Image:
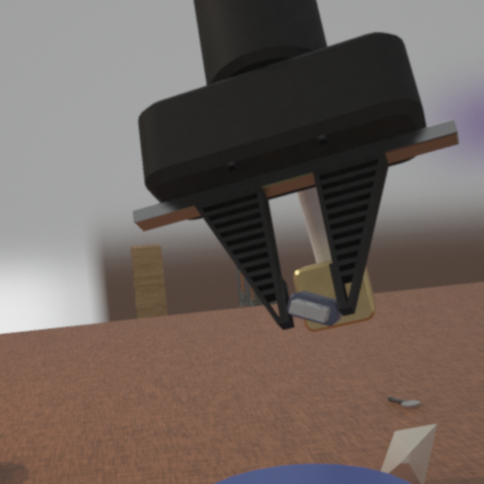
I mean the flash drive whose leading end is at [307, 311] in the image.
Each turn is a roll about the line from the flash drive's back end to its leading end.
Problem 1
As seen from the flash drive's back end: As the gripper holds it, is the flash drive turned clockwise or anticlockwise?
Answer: anticlockwise
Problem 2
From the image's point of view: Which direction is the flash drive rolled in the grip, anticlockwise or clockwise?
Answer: clockwise
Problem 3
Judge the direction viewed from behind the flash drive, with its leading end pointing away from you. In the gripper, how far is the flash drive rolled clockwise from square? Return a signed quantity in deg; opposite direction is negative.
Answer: -28.8
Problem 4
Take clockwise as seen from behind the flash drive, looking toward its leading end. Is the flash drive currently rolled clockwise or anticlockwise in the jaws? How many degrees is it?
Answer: 28.8° anticlockwise
